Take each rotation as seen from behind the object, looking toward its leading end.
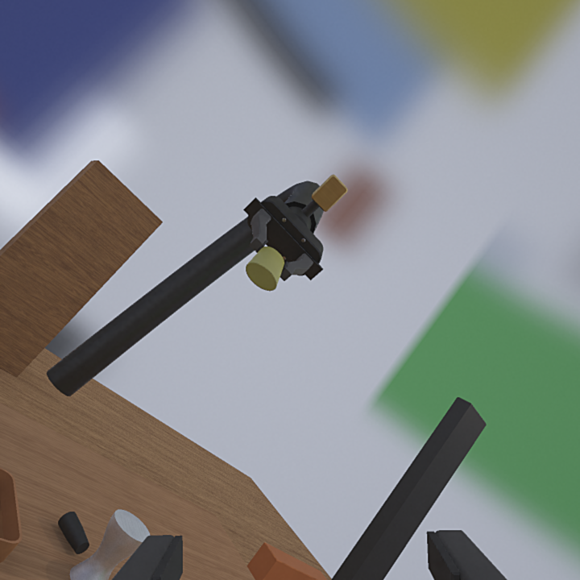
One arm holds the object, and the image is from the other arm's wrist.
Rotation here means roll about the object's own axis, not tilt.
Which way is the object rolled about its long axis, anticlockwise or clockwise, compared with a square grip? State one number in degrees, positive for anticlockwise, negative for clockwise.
-5
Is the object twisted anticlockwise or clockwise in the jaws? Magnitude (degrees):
clockwise, 5°
